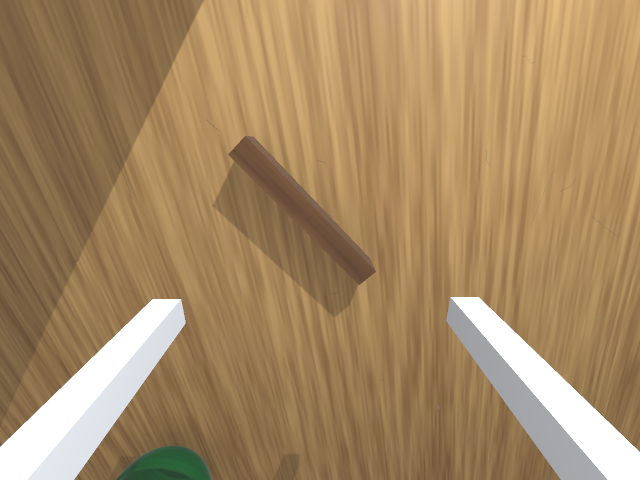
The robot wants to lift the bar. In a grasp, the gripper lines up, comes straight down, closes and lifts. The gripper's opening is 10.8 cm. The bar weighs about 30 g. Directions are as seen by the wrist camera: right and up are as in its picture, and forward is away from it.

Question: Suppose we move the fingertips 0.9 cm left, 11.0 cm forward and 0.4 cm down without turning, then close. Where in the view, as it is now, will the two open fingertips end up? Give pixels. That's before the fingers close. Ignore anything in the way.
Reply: [240, 281] and [374, 280]

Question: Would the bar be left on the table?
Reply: Yes
